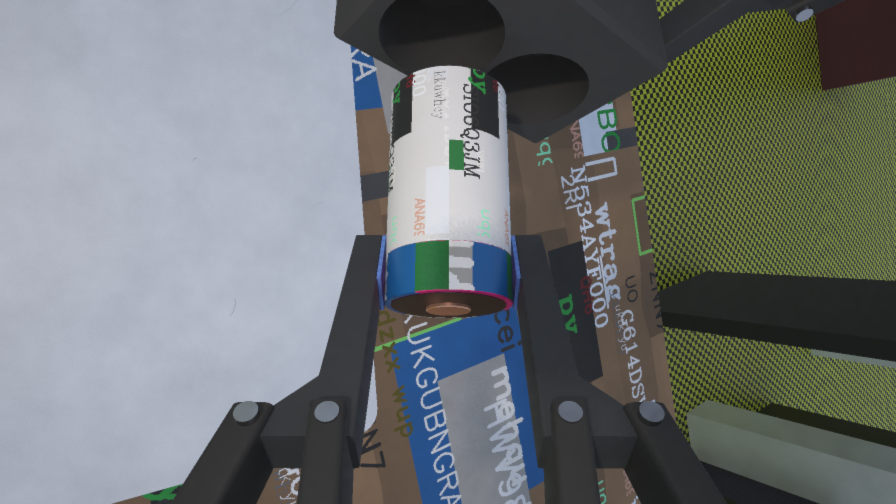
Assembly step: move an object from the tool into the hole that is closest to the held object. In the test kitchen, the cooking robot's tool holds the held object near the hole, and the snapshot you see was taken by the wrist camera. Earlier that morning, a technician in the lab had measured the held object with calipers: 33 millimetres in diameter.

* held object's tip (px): (448, 99)
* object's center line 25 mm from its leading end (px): (448, 178)
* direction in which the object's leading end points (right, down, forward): [0.00, -0.95, 0.31]
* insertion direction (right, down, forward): [0.00, -0.93, 0.38]
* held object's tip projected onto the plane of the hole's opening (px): (448, 62)
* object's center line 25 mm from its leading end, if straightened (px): (448, 175)
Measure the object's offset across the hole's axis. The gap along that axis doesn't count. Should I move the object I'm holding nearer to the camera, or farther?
I should move it nearer.
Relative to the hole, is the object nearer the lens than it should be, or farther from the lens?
Farther
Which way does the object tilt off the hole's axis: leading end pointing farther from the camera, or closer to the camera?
closer
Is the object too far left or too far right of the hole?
right
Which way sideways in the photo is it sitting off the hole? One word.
right
